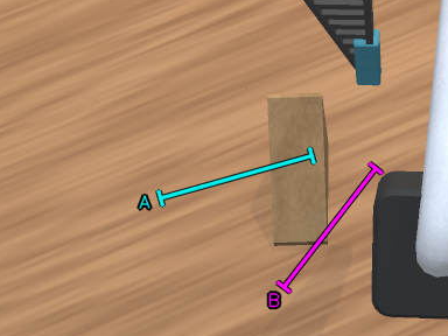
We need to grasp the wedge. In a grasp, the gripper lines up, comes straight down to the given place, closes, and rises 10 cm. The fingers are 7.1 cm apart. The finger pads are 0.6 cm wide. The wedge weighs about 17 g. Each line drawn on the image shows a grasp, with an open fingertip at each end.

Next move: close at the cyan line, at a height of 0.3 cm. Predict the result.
A finger hits the wedge on the way in.
